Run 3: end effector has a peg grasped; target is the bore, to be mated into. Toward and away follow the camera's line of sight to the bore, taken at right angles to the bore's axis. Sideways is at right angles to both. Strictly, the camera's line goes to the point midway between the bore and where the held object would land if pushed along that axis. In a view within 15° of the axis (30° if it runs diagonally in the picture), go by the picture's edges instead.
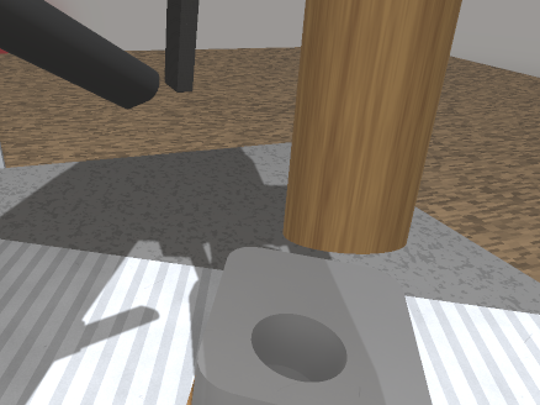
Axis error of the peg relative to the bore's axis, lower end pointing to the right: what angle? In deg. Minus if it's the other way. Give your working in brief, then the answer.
Lower end at (341, 235)
30 mm back along its center line: (362, 105)
If it were straight, that would be at (387, 110)
The difference has a component of 25.7 px to the left
At about 4.97 px/mm, that's 25.7 / 4.97 = 5.2 mm
Its top leans asin(5.2 / 30) = 10° that way, so its lower end points to the right
So: 10
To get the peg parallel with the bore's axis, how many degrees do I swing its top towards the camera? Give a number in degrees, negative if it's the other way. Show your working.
If it were straight, the peg would be seen about 62° from end-on
It's seen about 75° from end-on
Its top leans 75 - 62 = 13° further from the camera, so its lower end points nearer to the camera
So: 13
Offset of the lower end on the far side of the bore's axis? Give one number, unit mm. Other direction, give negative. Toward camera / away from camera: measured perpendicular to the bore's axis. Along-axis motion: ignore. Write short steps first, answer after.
Lower end at (341, 235), bore at (298, 344)
Gap along the axis ≈ 39.0 mm
Pushed straight in, it lands at (303, 342)
Its miss has a component of 3.7 px further from the camera
Scale that way ≈ 2.16 px/mm
Offset = 3.7 / 2.16 = 1.7 mm
So: 1.7
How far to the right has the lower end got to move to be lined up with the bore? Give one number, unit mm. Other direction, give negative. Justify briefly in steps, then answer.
Lower end at (341, 235), bore at (298, 344)
Gap along the axis ≈ 39.0 mm
Pushed straight in, it lands at (303, 342)
Its miss has a component of 4.0 px to the right
Scale that way ≈ 3.38 px/mm
Offset = 4.0 / 3.38 = 1.2 mm
So: -1.2
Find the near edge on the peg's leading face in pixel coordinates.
(333, 252)
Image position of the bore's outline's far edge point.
(308, 317)
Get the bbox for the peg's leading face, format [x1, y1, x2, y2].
[283, 221, 406, 254]
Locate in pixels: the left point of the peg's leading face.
(284, 230)
